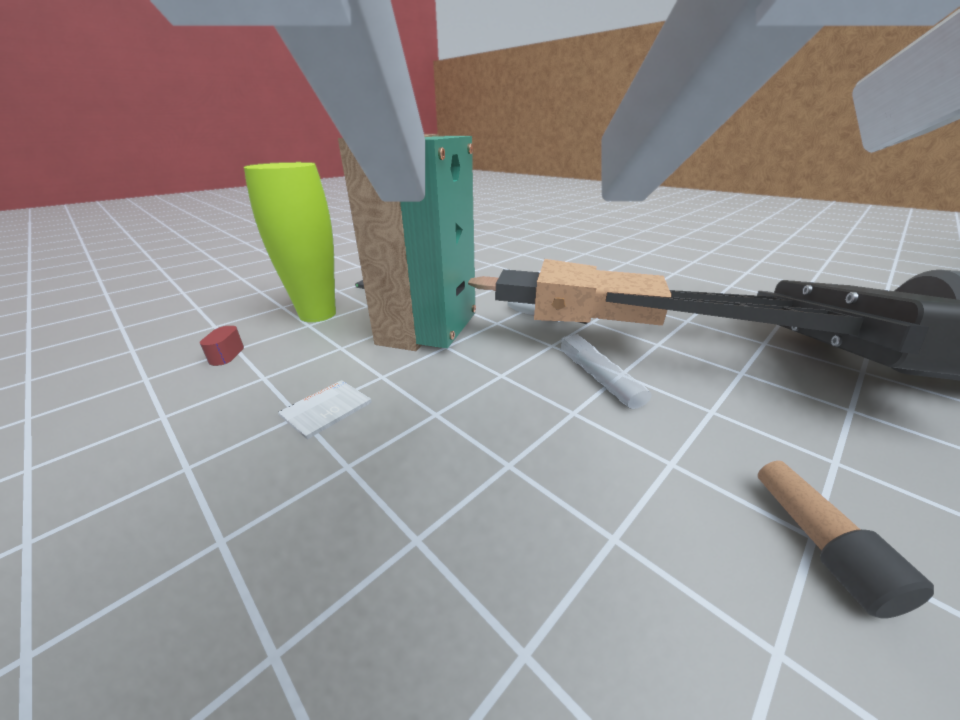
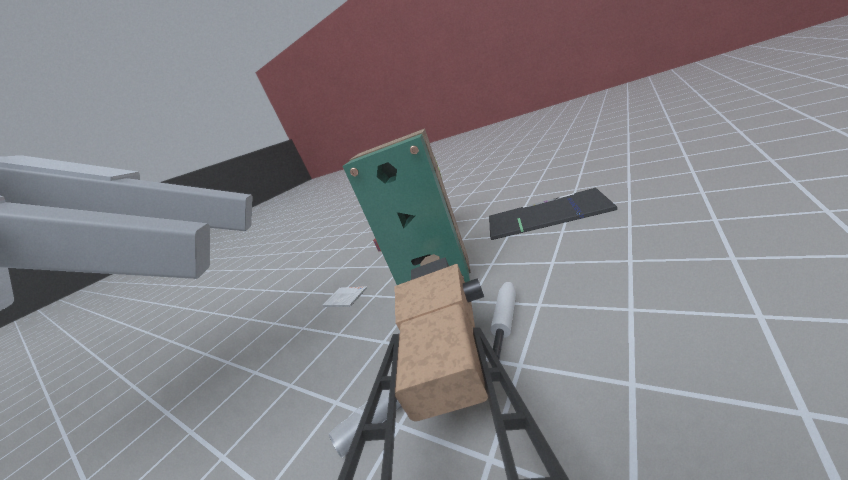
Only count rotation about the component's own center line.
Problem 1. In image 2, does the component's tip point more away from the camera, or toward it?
away
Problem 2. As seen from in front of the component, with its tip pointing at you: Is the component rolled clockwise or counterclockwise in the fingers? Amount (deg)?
clockwise, 17 degrees
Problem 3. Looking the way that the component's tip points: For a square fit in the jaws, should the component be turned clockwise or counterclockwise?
clockwise
